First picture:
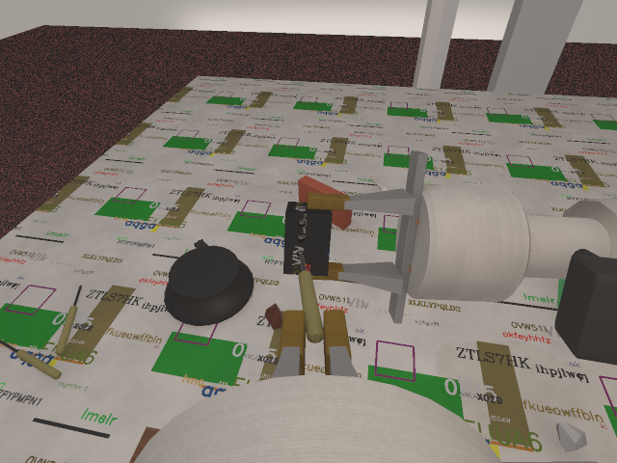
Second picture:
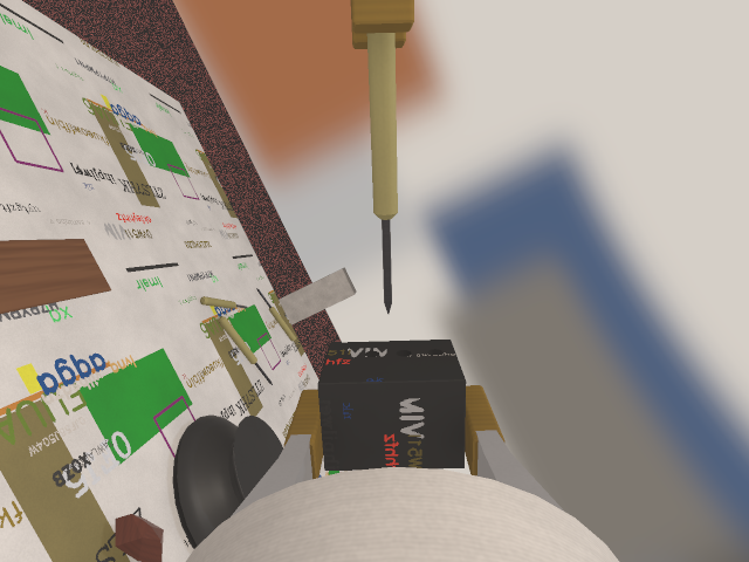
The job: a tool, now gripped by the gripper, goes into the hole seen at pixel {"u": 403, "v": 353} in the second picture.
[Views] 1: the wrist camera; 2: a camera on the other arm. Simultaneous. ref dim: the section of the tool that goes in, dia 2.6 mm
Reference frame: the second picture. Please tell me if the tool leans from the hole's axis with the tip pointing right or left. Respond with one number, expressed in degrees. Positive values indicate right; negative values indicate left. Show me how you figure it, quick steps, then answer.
Tip at [388, 313]
50 mm back along its center line: [384, 148]
If it were straight, that would be at [382, 148]
The difference has a component of 1.5 px right
At about 3.57 px/mm, that's 1.5 / 3.57 = 0.4 mm
Its back end leans asin(0.4 / 50) = 0° that way
=> 0

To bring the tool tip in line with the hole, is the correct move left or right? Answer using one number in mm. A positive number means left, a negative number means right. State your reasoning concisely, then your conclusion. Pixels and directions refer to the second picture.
Tip at [388, 313], hole at [403, 353]
Gap along the axis ≈ 13.8 mm
Pushed straight in, it lands at [389, 354]
Its miss has a component of 14.0 px left
Scale that way ≈ 3.09 px/mm
Offset = 14.0 / 3.09 = 4.5 mm
=> -4.5

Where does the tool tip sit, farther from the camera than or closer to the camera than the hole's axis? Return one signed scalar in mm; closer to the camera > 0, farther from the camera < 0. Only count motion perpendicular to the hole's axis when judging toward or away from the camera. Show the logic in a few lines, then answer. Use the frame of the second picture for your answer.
The second picture: tip at [388, 313], hole at [403, 353]
The first picture: tip at [301, 253], hole at [301, 238]
Let g be the gap along the axis, d the offset away from the second picture's camera, and s the offset to the right in the second picture
s ≈ -4.5 mm
In the second picture it looks 12.3 mm out along the axis: 0.91 g + 0.42 d + 0.01 s = 12.3
In the first picture it looks 0.7 mm across the axis (right is positive): -1.0 d - 0.02 s = 0.7
Solving: g = 13.8 mm, d = -0.6 mm
=> +0.6

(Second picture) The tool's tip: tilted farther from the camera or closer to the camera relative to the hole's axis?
Farther

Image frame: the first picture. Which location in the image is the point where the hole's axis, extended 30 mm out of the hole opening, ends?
[299, 256]

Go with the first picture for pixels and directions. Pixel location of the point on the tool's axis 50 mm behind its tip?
[307, 292]

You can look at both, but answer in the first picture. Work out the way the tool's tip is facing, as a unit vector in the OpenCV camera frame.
[-0.09, -0.31, 0.95]

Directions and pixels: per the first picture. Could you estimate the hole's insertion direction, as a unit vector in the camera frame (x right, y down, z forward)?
[0.01, -0.32, 0.95]

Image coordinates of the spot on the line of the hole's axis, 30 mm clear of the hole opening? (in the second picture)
[401, 263]

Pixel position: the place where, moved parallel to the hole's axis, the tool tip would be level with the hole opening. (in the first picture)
[301, 245]
